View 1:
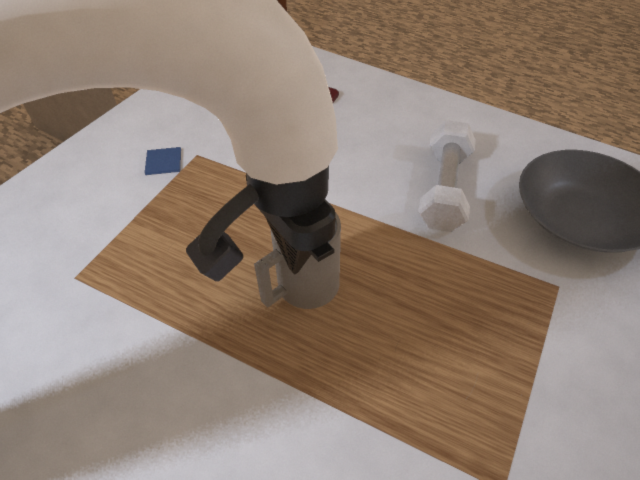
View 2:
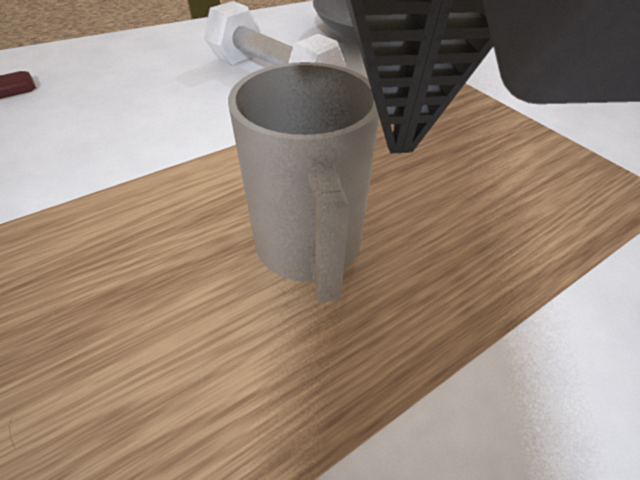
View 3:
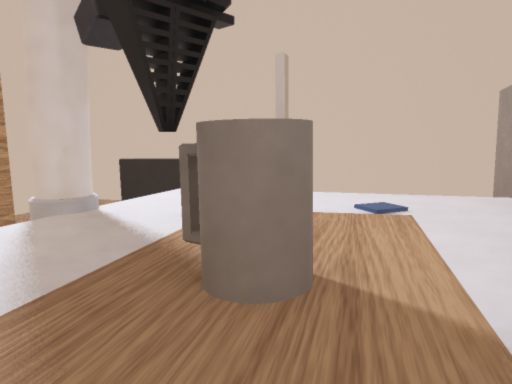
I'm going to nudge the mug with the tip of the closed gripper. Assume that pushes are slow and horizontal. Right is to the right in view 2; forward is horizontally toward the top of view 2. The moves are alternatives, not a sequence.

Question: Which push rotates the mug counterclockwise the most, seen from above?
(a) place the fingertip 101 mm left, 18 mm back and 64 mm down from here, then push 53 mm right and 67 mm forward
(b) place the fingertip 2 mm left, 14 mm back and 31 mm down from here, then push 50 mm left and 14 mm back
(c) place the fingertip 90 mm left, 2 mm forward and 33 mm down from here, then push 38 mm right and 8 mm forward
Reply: (c)
